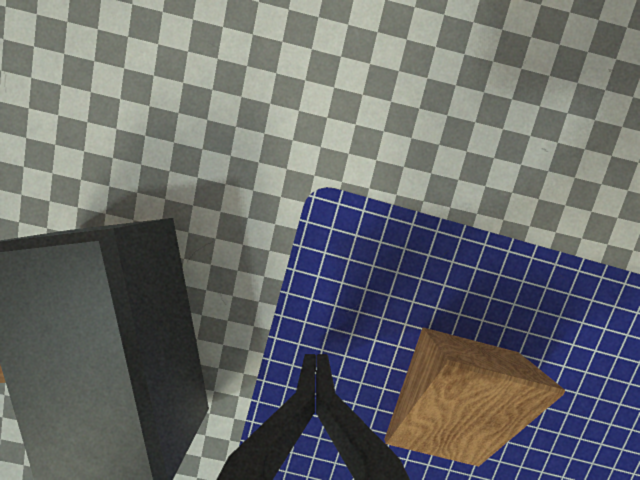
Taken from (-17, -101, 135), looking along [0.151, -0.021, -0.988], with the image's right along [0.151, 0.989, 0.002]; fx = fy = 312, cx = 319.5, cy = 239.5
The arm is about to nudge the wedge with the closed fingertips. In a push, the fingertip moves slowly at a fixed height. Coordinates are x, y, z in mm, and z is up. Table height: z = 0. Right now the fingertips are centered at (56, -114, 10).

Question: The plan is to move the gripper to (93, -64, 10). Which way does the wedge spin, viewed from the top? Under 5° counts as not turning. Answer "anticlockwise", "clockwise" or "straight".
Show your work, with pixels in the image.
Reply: The push goes from (316, 364) to (438, 424).
In the image, it goes mostly right.
The center of mass is at (464, 394).
The push's line passes below the center of mass.
Pushing right, below the center of mass, turns it counterclockwise.
Answer: anticlockwise
